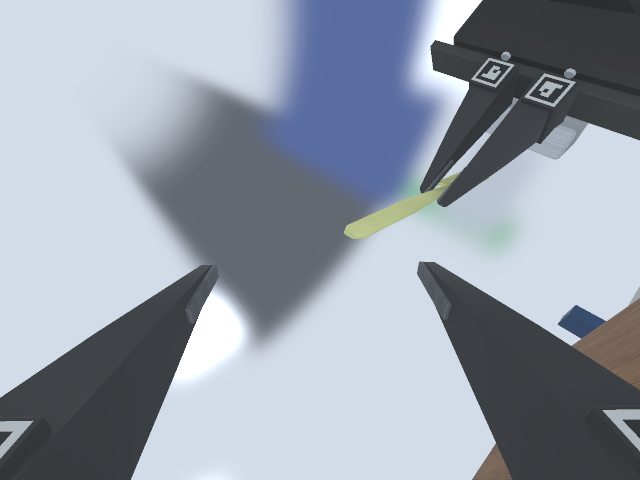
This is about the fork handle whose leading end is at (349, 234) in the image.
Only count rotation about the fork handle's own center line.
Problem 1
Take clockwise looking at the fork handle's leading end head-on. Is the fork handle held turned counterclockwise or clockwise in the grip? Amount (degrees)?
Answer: 15.5° counterclockwise
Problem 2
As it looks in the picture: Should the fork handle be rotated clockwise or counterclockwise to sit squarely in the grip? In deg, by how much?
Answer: 15.5° clockwise
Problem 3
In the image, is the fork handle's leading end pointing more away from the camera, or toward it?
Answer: toward
